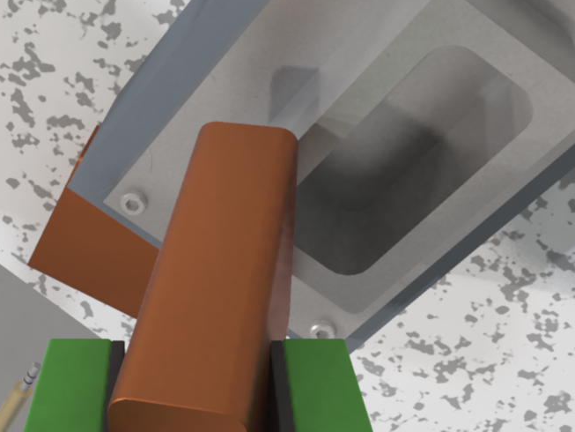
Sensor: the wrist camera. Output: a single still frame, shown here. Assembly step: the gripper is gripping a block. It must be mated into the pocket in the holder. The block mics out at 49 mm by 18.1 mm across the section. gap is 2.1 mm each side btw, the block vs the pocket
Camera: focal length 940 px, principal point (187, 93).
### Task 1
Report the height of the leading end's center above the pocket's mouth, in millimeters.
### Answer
5
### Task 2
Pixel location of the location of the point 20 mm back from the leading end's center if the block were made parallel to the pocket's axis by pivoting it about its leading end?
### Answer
(230, 298)
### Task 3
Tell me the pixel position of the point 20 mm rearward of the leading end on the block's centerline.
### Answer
(229, 304)
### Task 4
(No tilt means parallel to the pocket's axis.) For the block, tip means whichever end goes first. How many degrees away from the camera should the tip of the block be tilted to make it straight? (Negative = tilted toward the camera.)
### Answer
4°
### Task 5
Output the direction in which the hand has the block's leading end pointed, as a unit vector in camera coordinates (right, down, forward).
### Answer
[0.20, -0.53, 0.82]
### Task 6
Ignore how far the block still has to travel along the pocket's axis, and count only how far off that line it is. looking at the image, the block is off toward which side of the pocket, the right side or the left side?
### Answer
the left side
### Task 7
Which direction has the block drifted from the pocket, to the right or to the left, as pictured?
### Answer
It has drifted to the left.
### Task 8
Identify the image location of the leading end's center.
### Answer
(246, 229)
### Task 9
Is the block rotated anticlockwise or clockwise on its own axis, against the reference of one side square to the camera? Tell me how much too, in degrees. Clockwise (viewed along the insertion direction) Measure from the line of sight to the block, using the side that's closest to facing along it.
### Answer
9° anticlockwise
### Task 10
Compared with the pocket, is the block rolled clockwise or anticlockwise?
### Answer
anticlockwise
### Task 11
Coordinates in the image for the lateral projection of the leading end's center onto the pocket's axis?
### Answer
(395, 185)
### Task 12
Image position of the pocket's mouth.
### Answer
(395, 169)
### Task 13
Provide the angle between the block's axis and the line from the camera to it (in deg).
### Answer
41
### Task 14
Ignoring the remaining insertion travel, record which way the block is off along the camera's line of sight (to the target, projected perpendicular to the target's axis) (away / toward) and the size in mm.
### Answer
Away, 15 mm
